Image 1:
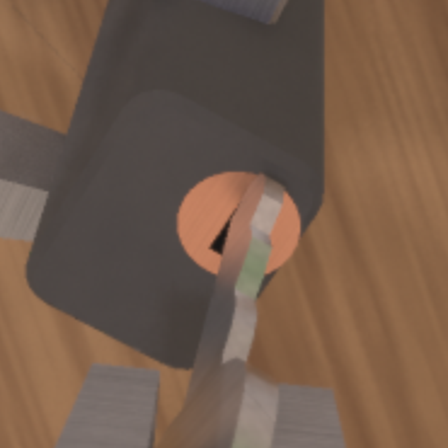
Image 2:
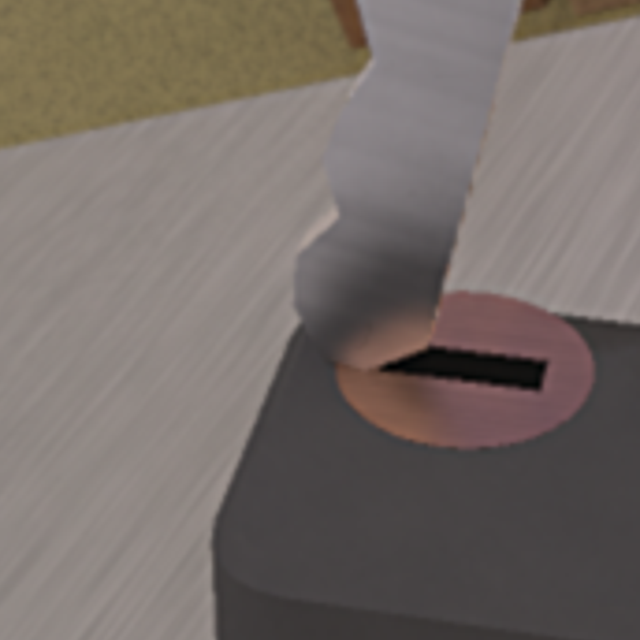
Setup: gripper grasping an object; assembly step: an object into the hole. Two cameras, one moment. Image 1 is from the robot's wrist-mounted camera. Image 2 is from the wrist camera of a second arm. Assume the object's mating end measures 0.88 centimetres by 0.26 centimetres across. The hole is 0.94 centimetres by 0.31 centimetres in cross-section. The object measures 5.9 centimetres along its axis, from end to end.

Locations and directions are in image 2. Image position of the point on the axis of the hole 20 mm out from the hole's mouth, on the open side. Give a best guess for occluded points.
[471, 64]
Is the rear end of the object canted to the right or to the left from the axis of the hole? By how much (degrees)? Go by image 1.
Left, 6°
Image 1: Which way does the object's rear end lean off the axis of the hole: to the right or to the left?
Left
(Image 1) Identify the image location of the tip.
[263, 184]
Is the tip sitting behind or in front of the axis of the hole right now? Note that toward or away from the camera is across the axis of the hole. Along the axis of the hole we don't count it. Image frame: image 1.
In front
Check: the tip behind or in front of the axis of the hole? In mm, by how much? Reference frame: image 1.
In front, 6.2 mm
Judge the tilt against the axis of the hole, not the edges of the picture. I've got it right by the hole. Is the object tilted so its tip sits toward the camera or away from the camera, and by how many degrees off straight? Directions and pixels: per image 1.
Tip toward the camera, 10°
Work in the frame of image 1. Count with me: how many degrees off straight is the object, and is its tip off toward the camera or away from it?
10 degrees, toward the camera.
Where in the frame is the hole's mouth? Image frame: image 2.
[464, 366]
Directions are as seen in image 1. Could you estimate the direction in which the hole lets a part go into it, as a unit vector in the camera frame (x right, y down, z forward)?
[0.06, -0.34, 0.94]
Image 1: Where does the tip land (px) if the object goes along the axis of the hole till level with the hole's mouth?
[264, 182]
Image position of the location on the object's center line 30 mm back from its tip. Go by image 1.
[218, 373]
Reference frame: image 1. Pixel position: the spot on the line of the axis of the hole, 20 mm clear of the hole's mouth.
[229, 326]
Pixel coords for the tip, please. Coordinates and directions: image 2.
[348, 350]
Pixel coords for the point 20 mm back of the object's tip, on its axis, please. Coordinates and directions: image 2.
[417, 65]
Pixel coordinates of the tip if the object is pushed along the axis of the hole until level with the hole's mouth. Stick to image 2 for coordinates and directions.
[348, 356]
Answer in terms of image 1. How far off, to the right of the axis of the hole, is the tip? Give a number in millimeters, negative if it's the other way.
+2.6
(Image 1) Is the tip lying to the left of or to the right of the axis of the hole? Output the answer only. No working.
Right
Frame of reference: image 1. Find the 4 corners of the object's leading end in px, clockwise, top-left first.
[260, 172], [278, 182], [267, 196], [249, 185]
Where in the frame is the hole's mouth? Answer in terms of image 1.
[238, 225]
